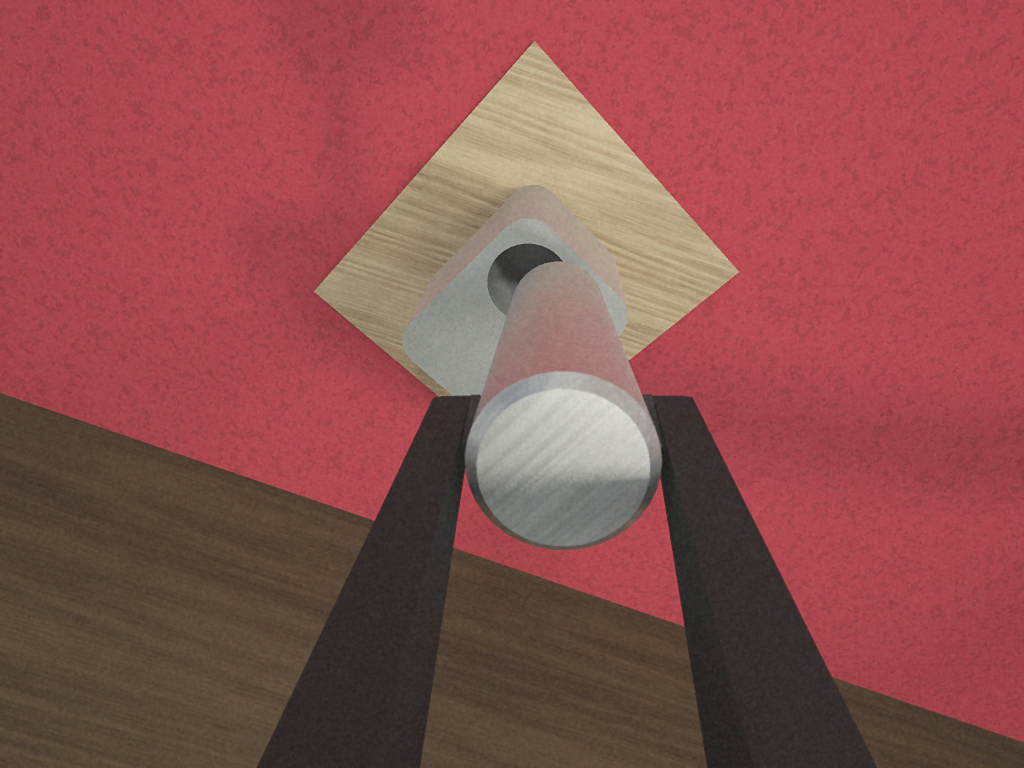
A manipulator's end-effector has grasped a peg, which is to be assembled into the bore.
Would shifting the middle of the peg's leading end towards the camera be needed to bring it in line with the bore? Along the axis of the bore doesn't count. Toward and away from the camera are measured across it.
no

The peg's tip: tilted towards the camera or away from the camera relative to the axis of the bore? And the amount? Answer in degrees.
away, 11°

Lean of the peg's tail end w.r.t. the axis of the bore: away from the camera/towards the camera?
towards
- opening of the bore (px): (528, 283)
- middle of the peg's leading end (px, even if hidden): (557, 306)
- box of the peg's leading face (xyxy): [518, 267, 596, 344]
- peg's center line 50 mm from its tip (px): (558, 345)
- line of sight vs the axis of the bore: 20°
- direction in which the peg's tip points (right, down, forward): [0.06, -0.31, 0.95]
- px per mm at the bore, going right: 2.8
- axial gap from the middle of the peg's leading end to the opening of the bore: 25.1 mm
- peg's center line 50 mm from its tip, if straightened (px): (556, 379)
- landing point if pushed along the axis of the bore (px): (557, 279)
